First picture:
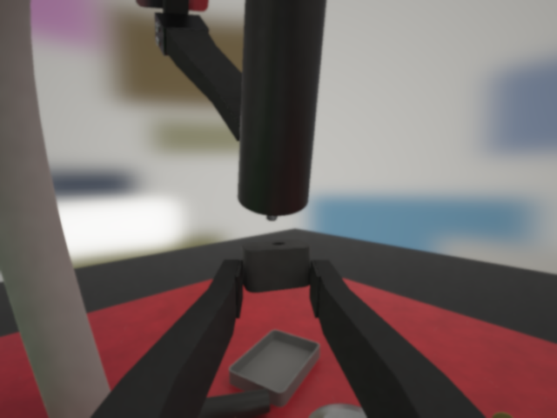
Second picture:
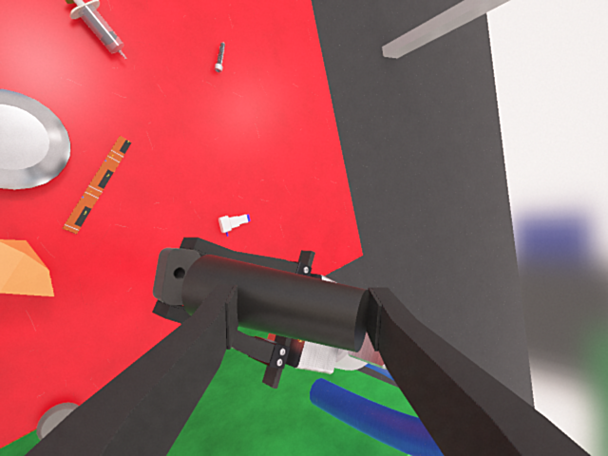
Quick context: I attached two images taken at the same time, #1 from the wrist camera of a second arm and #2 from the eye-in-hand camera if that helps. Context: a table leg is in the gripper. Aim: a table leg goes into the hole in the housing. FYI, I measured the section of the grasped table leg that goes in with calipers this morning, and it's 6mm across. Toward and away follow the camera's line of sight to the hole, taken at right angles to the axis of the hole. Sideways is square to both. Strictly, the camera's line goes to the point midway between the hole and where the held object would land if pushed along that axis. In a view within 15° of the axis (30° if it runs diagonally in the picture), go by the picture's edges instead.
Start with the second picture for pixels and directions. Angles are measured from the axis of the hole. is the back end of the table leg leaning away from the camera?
yes
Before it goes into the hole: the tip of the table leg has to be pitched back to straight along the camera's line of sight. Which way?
Away from the lens
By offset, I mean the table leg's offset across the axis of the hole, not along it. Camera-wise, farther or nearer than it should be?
Farther
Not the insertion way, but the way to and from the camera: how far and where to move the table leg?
2 mm closer to the camera
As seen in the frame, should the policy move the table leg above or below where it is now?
Above
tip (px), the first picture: (271, 218)
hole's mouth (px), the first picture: (278, 243)
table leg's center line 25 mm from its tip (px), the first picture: (274, 172)
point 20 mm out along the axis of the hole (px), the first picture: (277, 204)
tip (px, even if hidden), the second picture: (188, 281)
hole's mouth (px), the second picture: (179, 273)
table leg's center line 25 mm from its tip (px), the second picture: (223, 289)
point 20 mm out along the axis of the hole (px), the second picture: (191, 276)
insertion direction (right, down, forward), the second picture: [-0.62, 0.03, 0.78]
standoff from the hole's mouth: 13 mm
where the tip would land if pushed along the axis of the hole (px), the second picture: (180, 279)
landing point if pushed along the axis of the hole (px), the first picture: (272, 244)
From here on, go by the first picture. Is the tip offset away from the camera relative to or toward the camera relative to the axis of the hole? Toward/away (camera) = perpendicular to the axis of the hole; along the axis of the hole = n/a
toward
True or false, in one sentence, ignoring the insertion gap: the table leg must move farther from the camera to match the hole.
True, it must move farther from the camera.
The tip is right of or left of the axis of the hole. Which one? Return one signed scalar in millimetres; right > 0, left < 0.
-3
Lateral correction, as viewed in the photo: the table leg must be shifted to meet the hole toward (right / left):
Right
